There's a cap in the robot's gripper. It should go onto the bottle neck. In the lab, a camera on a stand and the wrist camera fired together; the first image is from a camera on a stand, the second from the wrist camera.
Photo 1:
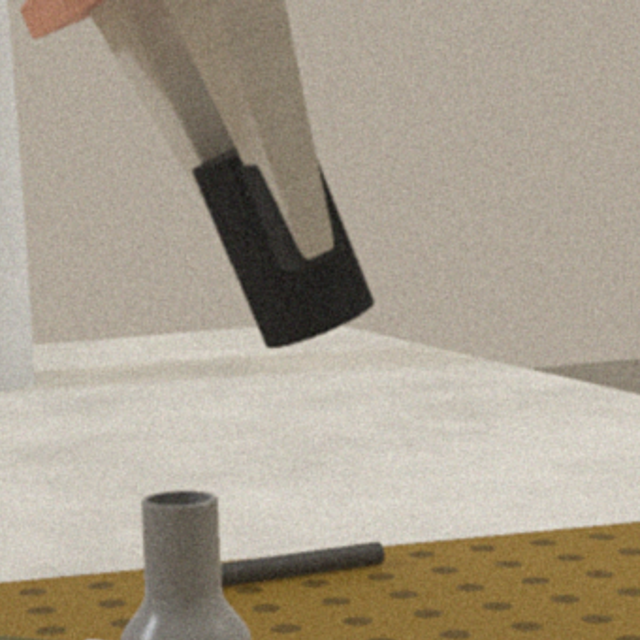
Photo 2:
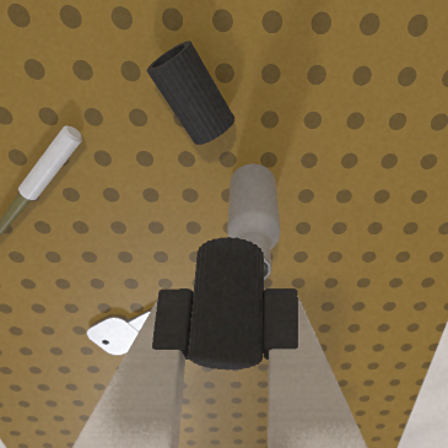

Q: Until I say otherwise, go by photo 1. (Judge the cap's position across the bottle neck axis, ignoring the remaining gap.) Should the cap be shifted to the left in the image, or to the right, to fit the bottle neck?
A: It should be shifted to the left.

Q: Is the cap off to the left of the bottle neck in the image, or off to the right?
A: It's off to the right.

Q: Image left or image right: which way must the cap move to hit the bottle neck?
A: Image left

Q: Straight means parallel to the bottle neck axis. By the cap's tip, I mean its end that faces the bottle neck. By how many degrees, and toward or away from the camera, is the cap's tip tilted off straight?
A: 3 degrees, away from the camera.

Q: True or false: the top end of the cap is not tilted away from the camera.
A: True

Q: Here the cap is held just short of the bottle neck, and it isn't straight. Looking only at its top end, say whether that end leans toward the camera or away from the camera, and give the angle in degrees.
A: Toward the camera, 3°

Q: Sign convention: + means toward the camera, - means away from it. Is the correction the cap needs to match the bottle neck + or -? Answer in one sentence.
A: The correction is +.

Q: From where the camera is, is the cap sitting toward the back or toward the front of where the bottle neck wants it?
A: back

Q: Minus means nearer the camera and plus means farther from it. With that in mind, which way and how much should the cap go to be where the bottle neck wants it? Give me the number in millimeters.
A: -11.9 mm

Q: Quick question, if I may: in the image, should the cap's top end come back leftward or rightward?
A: It should come back 21° rightward.

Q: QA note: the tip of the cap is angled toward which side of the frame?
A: Right
